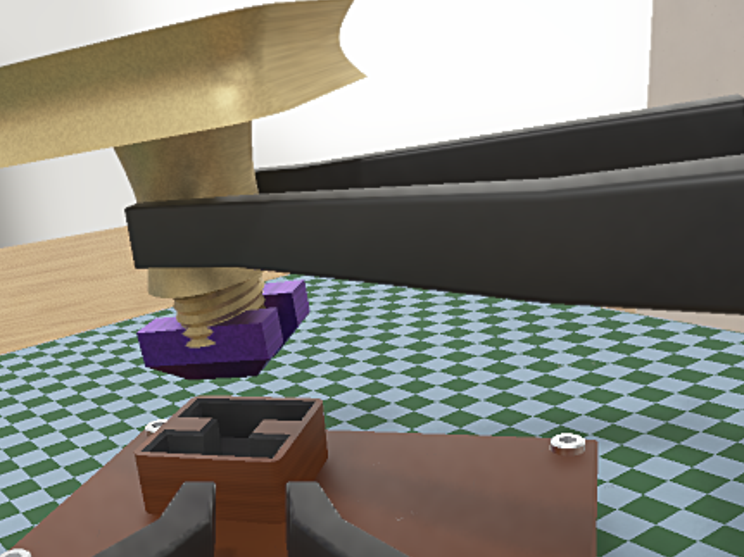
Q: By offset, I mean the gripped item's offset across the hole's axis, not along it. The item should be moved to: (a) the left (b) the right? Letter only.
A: a
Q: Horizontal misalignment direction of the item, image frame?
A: right
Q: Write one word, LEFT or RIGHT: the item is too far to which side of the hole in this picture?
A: RIGHT
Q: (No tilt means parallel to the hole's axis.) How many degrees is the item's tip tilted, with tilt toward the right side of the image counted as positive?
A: 4°
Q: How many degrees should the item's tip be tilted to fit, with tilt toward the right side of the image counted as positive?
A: -4°
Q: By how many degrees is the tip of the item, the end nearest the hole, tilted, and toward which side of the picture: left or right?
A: 4° to the right
